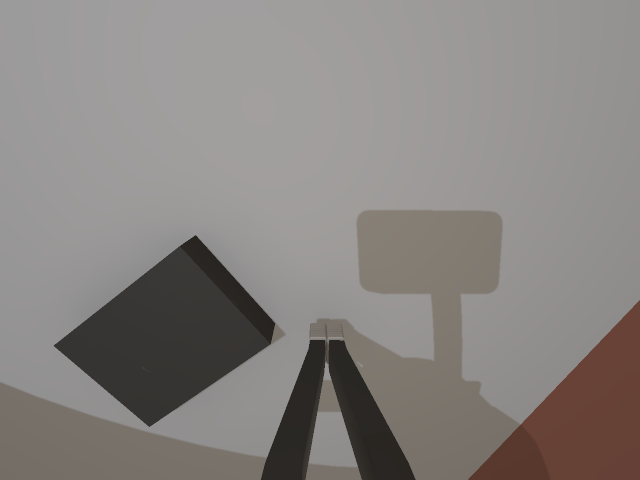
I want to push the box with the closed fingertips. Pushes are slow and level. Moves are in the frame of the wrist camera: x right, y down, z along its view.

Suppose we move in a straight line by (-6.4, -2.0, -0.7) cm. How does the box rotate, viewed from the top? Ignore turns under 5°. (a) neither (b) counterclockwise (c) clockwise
b
